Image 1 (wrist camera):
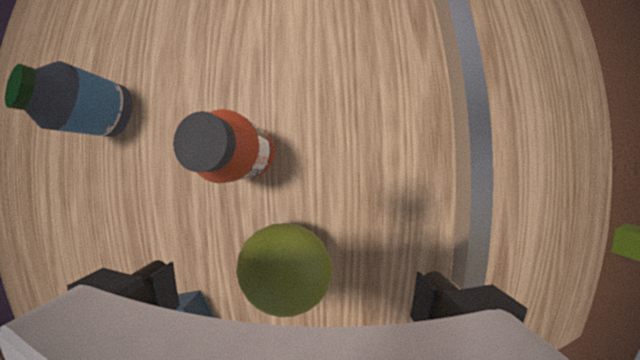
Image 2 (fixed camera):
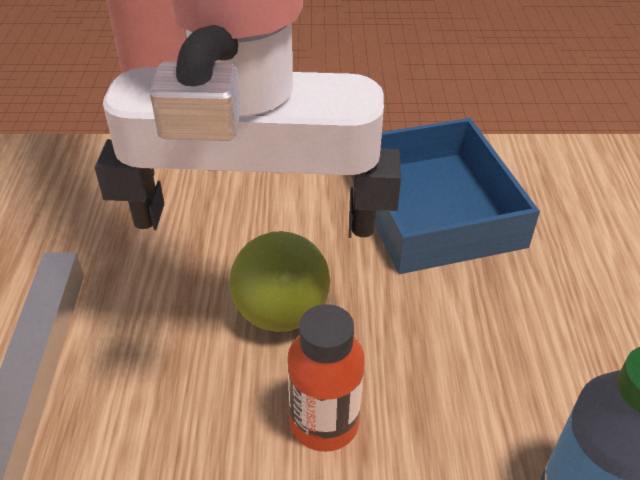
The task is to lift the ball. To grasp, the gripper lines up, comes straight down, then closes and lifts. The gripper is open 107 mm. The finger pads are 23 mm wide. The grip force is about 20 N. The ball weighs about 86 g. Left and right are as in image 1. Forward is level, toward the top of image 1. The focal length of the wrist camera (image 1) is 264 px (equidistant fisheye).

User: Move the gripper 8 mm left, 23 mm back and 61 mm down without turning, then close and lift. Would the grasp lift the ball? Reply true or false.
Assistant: true
